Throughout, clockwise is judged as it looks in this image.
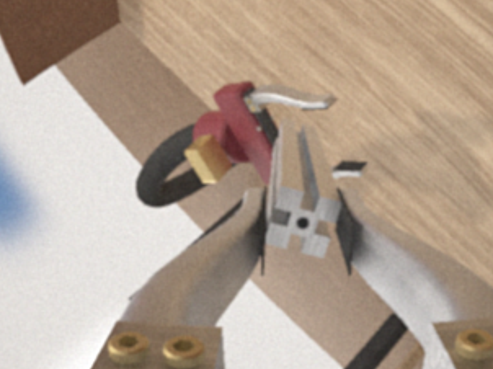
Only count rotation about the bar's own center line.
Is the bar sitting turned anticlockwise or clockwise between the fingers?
Clockwise

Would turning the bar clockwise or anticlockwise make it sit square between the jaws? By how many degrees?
Anticlockwise, 16 deg
